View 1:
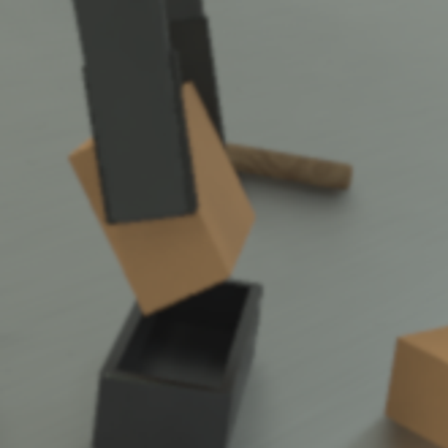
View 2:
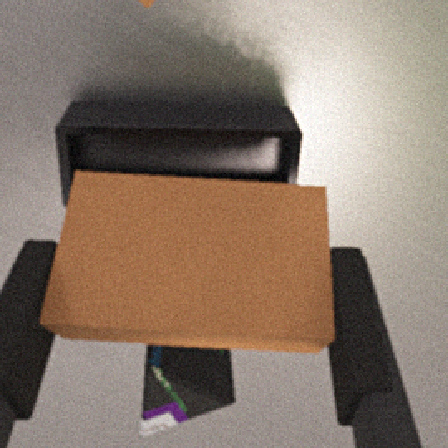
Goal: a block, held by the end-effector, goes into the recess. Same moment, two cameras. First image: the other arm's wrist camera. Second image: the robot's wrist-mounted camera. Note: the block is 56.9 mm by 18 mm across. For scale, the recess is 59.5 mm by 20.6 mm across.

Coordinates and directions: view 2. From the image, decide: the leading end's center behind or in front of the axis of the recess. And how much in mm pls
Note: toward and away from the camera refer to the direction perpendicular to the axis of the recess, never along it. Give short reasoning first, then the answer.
View 2: leading end at (202, 195), recess at (181, 170)
View 1: leading end at (204, 262), recess at (188, 324)
Let g be the gap along the axis, d the offset away from view 2's camera, and s the offset to the right in view 2
s ≈ 5.1 mm
In view 2 it looks 5.8 mm out along the axis: 0.49 g + 0.87 d - 0.03 s = 5.8
In view 1 it looks 12.9 mm out along the axis: 0.93 g + 0.02 d - 0.37 s = 12.9
Solving: g = 15.9 mm, d = -2.1 mm
=> 2.1 mm in front
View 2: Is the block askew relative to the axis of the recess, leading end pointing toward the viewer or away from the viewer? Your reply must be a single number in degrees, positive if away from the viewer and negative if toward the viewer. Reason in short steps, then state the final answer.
If it were straight, the block would be seen about 32° from end-on
It's seen about 65° from end-on
Its back end leans 65 - 32 = 33° away from the viewer, so its leading end points toward the viewer
=> -33
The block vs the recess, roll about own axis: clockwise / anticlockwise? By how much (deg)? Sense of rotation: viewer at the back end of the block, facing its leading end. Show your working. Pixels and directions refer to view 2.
Across its leading end, its midline runs from (84, 188) to (319, 202)
Matched to the recess, that would run from (83, 186) to (318, 203)
So it's rolled about 2° anticlockwise
=> 2° anticlockwise
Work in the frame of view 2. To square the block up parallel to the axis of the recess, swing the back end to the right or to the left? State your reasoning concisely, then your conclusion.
Leading end at (202, 195)
30 mm back along its center line: (190, 324)
If it were straight, that would be at (206, 279)
The difference has a component of 15.1 px to the left
At about 5.03 px/mm, that's 15.1 / 5.03 = 3.0 mm
Its back end leans asin(3.0 / 30) = 6° that way, so its leading end points to the right
=> Right
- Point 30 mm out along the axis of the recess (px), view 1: (205, 188)
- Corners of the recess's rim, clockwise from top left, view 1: (161, 270), (251, 285), (219, 388), (114, 370)
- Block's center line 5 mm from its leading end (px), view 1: (194, 240)
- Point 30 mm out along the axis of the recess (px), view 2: (180, 237)
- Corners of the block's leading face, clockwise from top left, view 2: (75, 170), (326, 185), (313, 216), (92, 203)
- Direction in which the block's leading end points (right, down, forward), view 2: [0.05, -0.86, 0.51]
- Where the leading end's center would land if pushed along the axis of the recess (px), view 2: (200, 163)
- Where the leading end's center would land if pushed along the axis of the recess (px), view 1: (195, 335)
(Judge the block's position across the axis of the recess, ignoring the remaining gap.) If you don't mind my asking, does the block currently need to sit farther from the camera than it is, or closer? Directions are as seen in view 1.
farther
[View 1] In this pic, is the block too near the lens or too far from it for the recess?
Too near
